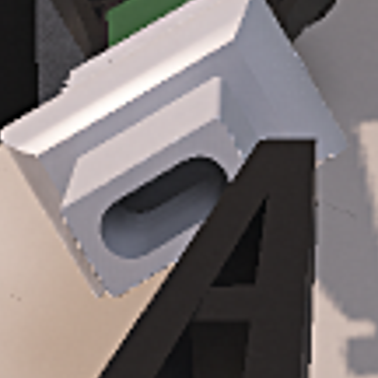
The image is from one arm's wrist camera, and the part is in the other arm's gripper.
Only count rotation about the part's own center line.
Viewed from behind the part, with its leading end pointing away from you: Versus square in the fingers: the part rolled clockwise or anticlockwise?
clockwise
